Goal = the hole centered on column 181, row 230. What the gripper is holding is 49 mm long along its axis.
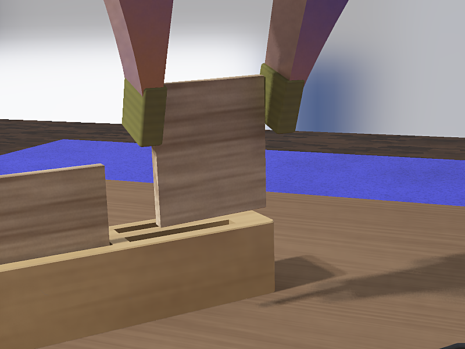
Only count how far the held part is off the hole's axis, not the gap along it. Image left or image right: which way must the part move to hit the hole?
Image left
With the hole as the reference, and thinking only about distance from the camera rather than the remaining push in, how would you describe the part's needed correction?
Further from the camera
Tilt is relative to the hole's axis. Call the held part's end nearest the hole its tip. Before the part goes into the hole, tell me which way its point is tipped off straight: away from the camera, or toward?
Away
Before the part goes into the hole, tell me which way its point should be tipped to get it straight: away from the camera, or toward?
Toward
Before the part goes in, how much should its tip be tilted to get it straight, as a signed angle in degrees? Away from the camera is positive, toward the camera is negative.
-2°
